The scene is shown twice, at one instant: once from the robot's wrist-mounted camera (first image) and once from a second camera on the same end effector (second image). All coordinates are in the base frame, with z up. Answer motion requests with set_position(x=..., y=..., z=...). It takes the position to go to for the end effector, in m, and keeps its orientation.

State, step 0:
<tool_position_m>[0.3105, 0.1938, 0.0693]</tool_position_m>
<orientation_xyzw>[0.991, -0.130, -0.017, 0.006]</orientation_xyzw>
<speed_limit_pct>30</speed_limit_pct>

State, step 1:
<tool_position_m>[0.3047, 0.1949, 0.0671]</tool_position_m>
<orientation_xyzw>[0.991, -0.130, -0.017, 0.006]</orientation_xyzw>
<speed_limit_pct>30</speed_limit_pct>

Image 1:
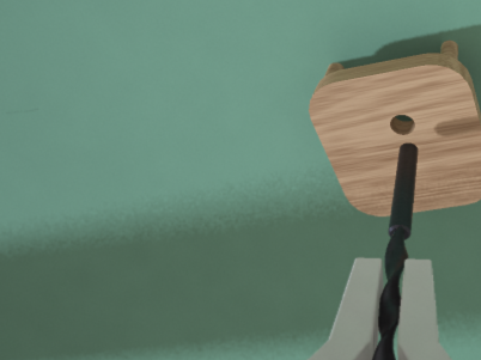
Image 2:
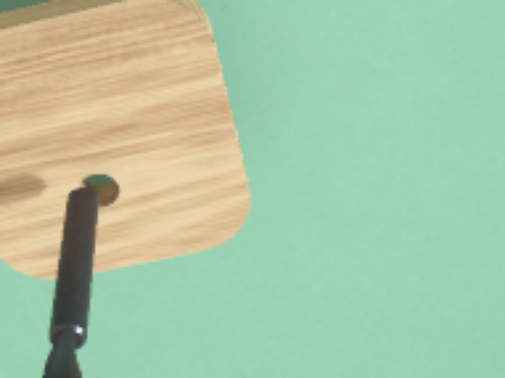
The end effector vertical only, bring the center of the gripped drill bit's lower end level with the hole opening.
set_position(x=0.3047, y=0.1949, z=0.0606)
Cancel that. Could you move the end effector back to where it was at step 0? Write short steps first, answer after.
Now at [0.3047, 0.1949, 0.0671]
Move by [0.0058, -0.0011, 0.0022]
x: 0.3047 + 0.0058 = 0.3105
y: 0.1949 - 0.0011 = 0.1938
z: 0.0671 + 0.0022 = 0.0693
Answer: set_position(x=0.3105, y=0.1938, z=0.0693)
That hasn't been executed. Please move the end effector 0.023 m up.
set_position(x=0.3047, y=0.1949, z=0.0901)
